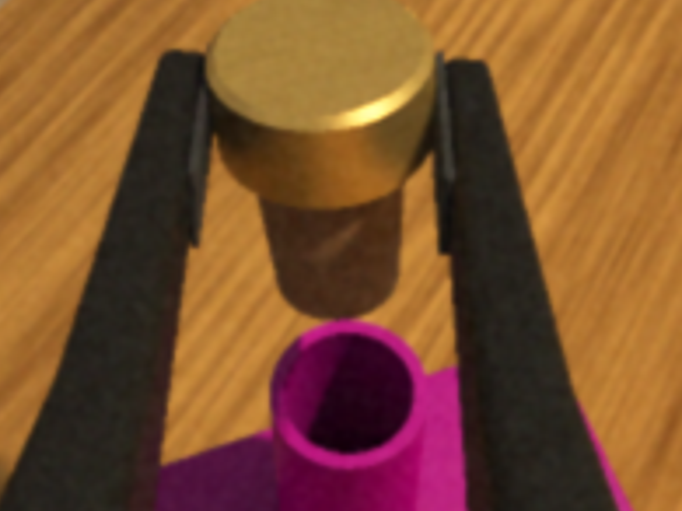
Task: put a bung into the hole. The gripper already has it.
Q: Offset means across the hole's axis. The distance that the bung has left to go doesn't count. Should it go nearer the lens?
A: Yes
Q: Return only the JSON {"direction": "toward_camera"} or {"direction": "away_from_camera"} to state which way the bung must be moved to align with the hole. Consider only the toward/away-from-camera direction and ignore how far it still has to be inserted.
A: {"direction": "toward_camera"}
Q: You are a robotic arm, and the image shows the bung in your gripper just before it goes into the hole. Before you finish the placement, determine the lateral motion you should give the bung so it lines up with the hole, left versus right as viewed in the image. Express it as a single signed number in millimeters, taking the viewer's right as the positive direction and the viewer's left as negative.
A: +1.4 mm
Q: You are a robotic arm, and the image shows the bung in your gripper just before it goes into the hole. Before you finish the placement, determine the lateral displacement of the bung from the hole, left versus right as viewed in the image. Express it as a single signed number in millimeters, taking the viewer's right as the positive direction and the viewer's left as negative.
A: -1.4 mm
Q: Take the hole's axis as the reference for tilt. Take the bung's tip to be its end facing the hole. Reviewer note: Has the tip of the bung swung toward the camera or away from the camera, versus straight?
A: The tip has swung 14.2° toward the camera.
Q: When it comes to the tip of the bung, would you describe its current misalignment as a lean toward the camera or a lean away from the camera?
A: Toward
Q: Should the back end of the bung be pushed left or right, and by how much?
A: Right, 3.1°
